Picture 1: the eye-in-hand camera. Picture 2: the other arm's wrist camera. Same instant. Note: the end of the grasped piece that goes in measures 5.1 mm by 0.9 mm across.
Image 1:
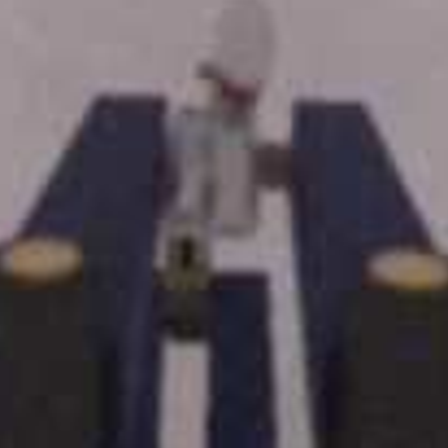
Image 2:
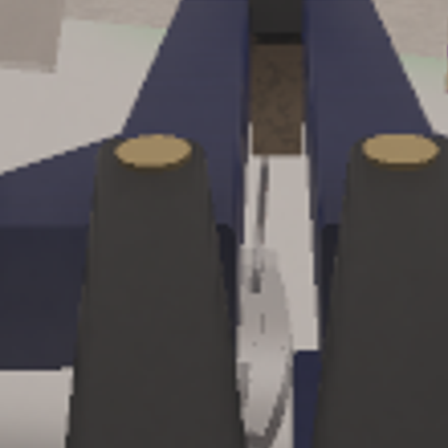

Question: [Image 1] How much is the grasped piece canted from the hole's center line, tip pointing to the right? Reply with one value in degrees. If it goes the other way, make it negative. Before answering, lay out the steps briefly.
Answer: Tip at (198, 242)
30 mm back along its center line: (222, 141)
If it were straight, that would be at (195, 122)
The difference has a component of 26.2 px to the right
At about 11.52 px/mm, that's 26.2 / 11.52 = 2.3 mm
Its back end leans asin(2.3 / 30) = 4° that way, so its tip points to the left
Final answer: -4
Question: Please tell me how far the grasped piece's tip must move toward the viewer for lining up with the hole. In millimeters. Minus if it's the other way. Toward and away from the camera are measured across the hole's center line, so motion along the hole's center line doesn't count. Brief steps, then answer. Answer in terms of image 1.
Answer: Image 1: tip at (198, 242), hole at (187, 246)
Image 2: tip at (265, 160), hole at (277, 143)
Let g be the gap along the axis, d the offset away from image 1's camera, and s the offset to the right in image 1
s ≈ 1.2 mm
In image 1 it looks 0.4 mm out along the axis: 0.34 g + 0.94 d - 0.01 s = 0.4
In image 2 it looks 1.7 mm out along the axis: 0.95 g - 0.32 d - 0.02 s = 1.7
Solving: g = 1.7 mm, d = -0.2 mm
Final answer: -0.2
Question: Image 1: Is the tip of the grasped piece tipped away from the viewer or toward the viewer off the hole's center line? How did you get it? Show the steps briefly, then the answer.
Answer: If it were straight, the grasped piece would be seen about 20° from end-on
It's seen about 17° from end-on
Its back end leans 20 - 17 = 3° toward the viewer, so its tip points away from the viewer
Final answer: away
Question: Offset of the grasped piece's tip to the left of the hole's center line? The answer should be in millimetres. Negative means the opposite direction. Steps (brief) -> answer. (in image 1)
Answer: Tip at (198, 242), hole at (187, 246)
Gap along the axis ≈ 1.7 mm
Pushed straight in, it lands at (198, 247)
Its miss has a component of 11.1 px to the right
Scale that way ≈ 9.12 px/mm
Offset = 11.1 / 9.12 = 1.2 mm
Final answer: -1.2
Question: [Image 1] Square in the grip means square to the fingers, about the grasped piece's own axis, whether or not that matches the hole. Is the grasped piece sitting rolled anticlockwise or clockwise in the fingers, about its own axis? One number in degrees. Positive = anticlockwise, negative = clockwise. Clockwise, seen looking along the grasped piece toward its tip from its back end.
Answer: 0
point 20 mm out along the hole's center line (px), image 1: (183, 174)
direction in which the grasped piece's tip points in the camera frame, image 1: [-0.09, 0.36, 0.93]
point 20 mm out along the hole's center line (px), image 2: (278, 324)
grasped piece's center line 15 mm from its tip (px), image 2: (254, 299)
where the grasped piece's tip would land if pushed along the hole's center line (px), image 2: (264, 143)
